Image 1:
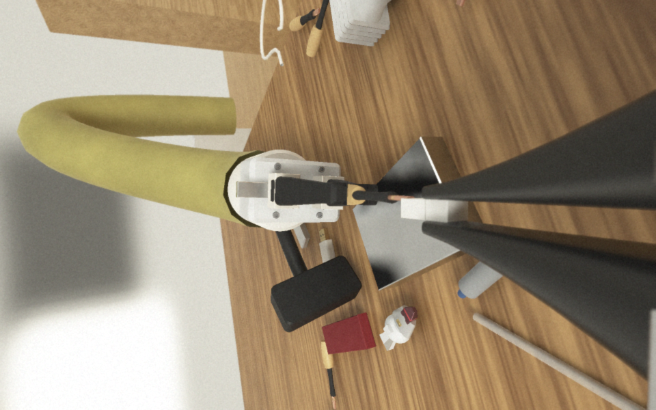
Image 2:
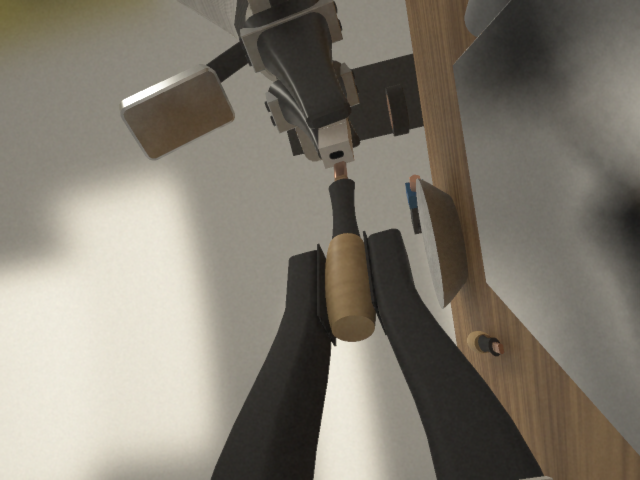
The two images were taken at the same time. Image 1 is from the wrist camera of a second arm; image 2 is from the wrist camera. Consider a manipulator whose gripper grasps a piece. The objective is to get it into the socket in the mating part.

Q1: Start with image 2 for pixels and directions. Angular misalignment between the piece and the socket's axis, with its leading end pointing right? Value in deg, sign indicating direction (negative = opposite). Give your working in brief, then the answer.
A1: Leading end at (339, 164)
50 mm back along its center line: (348, 274)
If it were straight, that would be at (347, 271)
The difference has a component of 1.3 px right
At about 4.3 px/mm, that's 1.3 / 4.3 = 0.3 mm
Its back end leans asin(0.3 / 50) = 0° that way
So: 0
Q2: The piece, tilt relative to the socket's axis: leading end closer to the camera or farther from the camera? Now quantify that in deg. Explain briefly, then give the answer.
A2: If it were straight, the piece would be seen about 29° from end-on
It's seen about 31° from end-on
Its back end leans 31 - 29 = 2° farther from the camera, so its leading end points closer to the camera
So: 2° closer
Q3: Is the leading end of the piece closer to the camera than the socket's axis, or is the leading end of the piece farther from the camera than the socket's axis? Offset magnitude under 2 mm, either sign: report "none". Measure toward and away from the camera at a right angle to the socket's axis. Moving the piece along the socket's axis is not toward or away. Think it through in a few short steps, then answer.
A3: Image 2: leading end at (339, 164), socket at (336, 155)
Image 1: leading end at (410, 198), socket at (410, 207)
Let g be the gap along the axis, d the offset away from image 2's camera, and s the offset to the right in image 2
s ≈ 0.8 mm
In image 2 it looks 3.1 mm out along the axis: 0.47 g + 0.88 d - 0.01 s = 3.1
In image 1 it looks 0.3 mm out along the axis: 0.64 g + 0.23 d - 0.74 s = 0.3
Solving: g = 0.2 mm, d = 3.4 mm
So: Farther
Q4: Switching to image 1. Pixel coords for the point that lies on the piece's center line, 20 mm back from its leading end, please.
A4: (381, 196)
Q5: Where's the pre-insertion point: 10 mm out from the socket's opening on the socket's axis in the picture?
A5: (395, 206)
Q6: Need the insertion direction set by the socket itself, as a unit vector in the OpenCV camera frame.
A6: [0.43, 0.04, -0.90]
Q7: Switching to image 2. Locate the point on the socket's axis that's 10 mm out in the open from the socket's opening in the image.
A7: (337, 171)
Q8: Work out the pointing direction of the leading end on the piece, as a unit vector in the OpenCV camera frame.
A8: [0.00, -0.66, 0.75]
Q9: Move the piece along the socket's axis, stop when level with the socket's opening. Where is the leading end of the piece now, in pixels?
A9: (339, 164)
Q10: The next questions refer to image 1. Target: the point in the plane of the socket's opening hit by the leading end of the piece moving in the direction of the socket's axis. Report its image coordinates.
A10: (411, 198)
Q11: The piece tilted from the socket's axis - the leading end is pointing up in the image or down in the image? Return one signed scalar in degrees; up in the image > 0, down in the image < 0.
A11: -1
